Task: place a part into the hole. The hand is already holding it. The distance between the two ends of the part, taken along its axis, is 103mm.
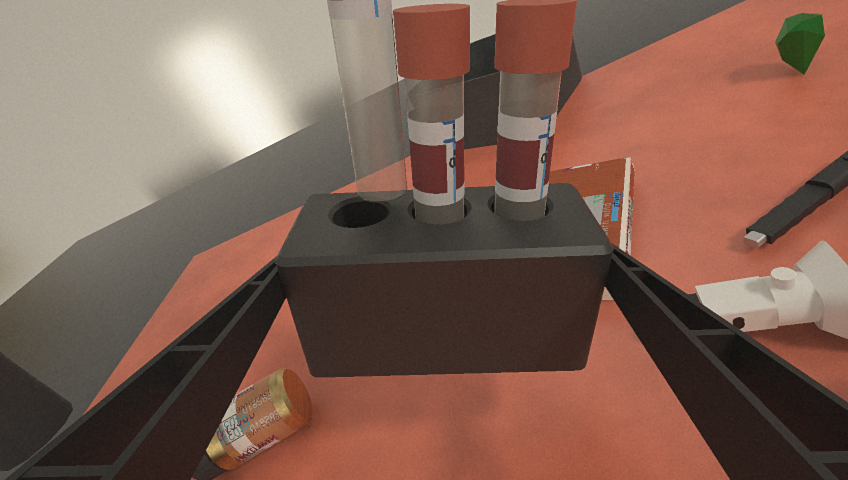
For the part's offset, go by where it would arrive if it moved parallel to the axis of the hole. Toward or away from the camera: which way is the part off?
Away from the camera
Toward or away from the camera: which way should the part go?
Toward the camera
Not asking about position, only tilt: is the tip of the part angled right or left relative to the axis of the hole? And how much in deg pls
0.0°
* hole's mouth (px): [360, 211]
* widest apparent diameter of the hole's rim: 56 px
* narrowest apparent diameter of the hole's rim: 27 px
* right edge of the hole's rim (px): [387, 207]
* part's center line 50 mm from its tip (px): [361, 18]
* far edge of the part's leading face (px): [381, 182]
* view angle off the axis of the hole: 61.2°
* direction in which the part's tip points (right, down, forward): [0.06, 0.83, 0.55]
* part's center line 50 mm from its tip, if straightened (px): [361, 18]
